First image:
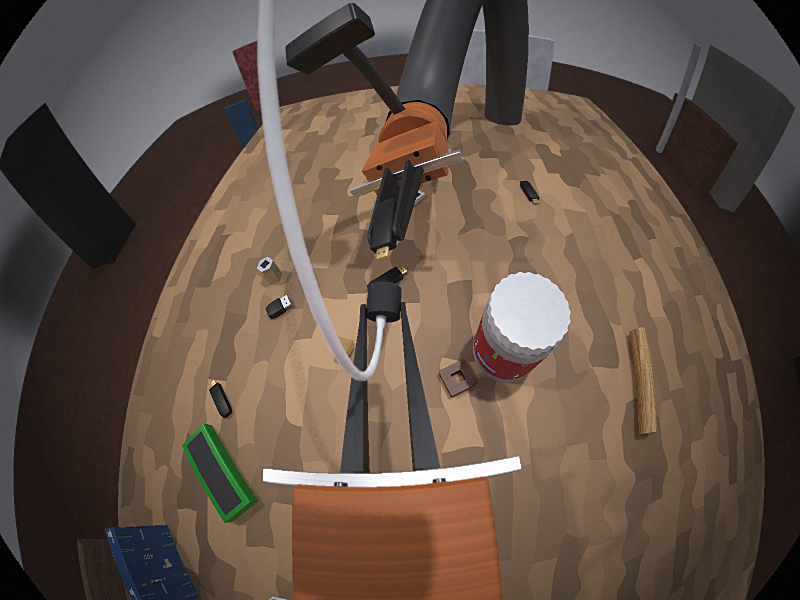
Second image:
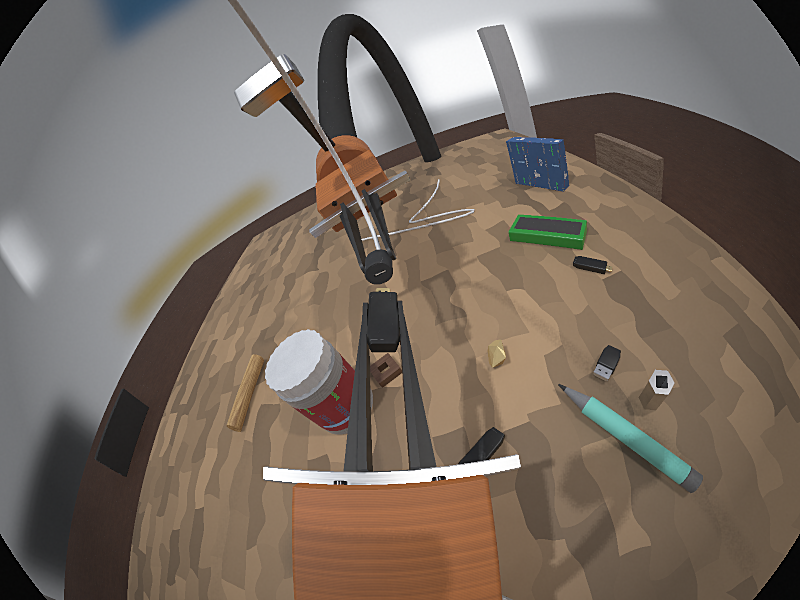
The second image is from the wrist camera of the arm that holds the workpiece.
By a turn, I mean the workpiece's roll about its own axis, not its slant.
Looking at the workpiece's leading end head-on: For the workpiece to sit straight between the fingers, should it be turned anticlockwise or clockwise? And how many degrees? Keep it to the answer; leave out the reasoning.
Clockwise, 4°

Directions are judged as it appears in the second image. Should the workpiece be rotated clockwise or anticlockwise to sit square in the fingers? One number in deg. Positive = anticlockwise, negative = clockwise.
4
